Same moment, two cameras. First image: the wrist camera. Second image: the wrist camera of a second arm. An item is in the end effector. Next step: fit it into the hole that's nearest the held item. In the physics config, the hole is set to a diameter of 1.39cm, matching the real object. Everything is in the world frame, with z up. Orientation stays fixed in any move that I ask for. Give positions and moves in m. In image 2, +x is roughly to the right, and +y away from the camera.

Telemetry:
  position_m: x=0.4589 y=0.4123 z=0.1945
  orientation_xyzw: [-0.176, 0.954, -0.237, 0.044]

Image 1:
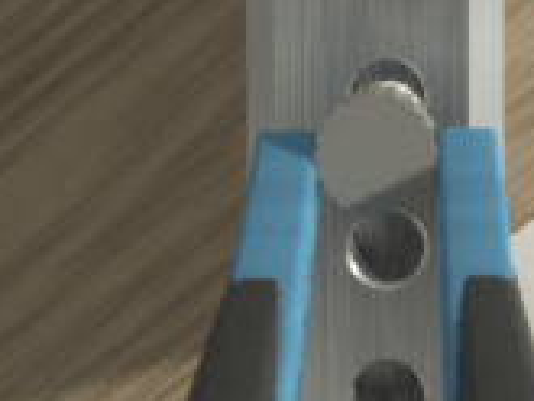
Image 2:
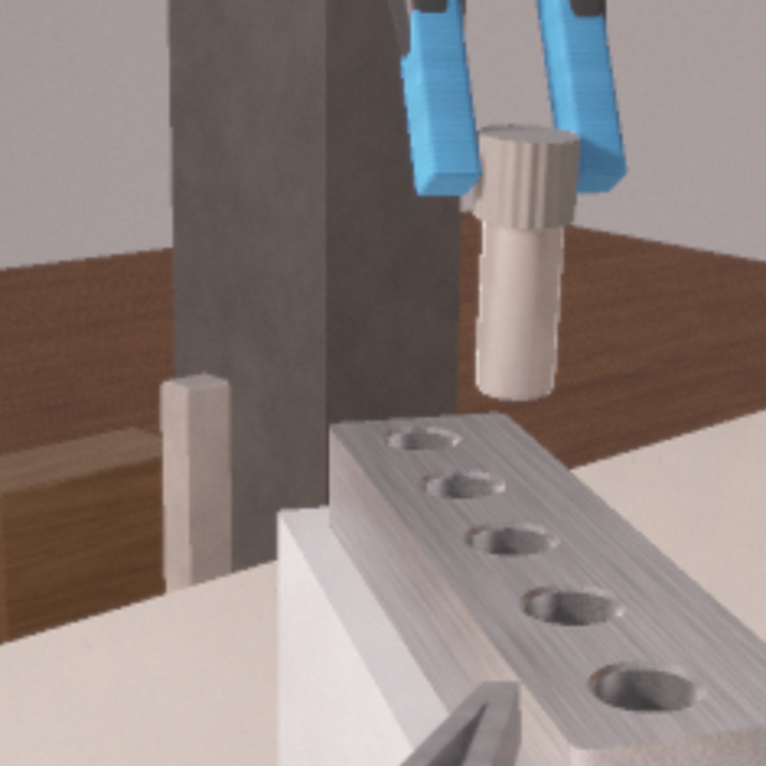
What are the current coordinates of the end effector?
x=0.4589 y=0.4123 z=0.1945
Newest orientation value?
[-0.176, 0.954, -0.237, 0.044]
